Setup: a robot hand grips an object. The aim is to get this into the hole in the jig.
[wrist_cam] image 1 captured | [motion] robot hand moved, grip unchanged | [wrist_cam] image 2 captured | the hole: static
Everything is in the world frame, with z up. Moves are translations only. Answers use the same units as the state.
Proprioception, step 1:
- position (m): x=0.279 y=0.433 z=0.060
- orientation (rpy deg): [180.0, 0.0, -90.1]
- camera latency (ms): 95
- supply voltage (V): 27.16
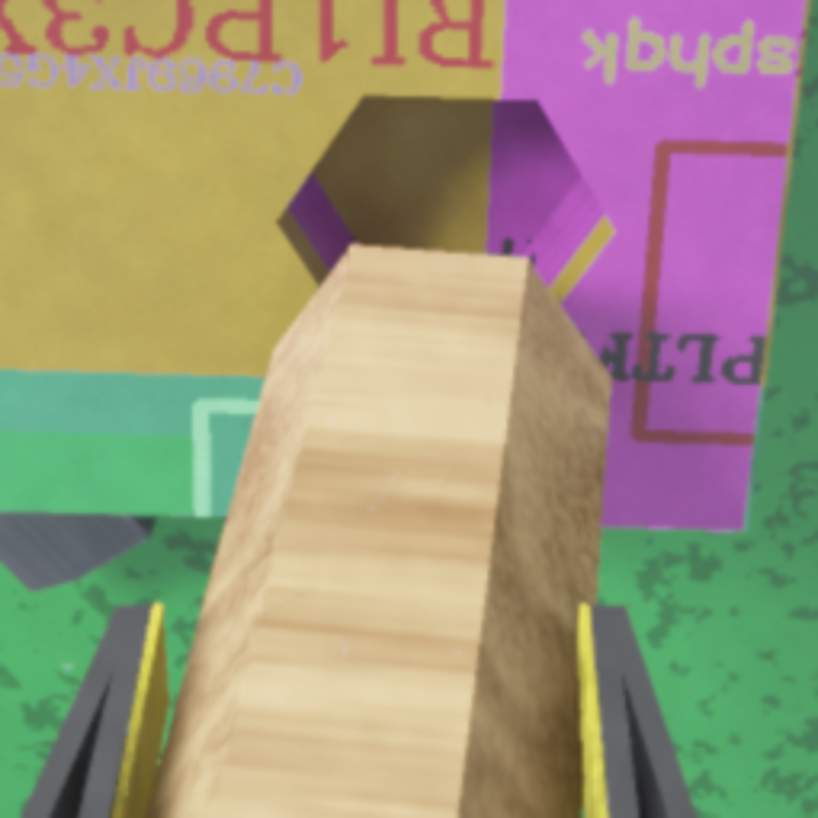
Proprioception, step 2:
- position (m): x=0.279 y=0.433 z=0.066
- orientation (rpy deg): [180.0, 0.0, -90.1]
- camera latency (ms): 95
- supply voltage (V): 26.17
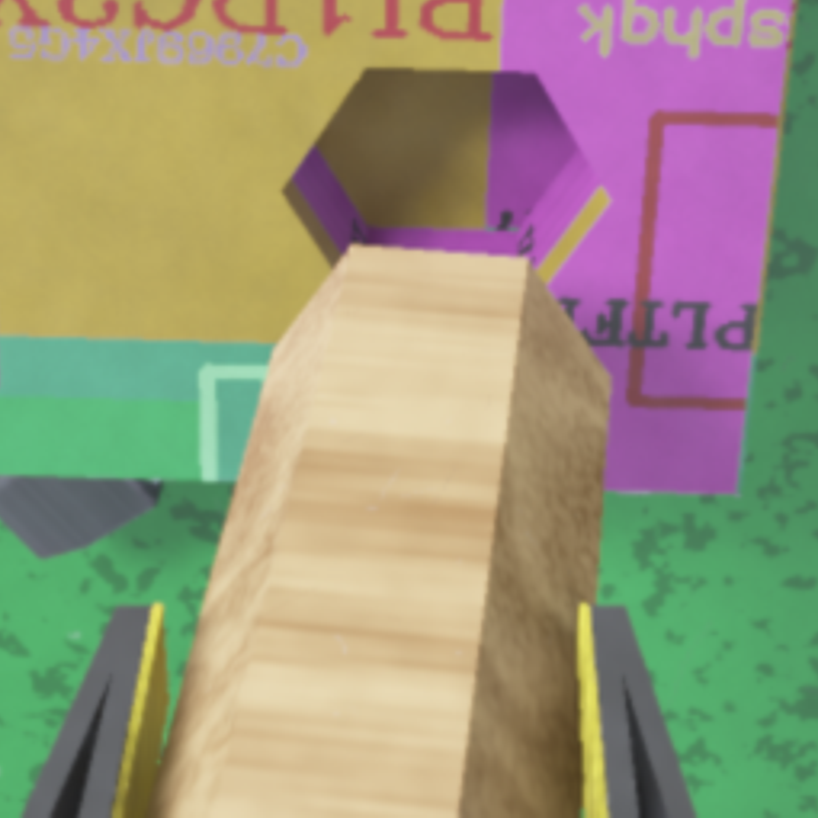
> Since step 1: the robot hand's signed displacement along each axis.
x=0.000 y=0.000 z=0.006
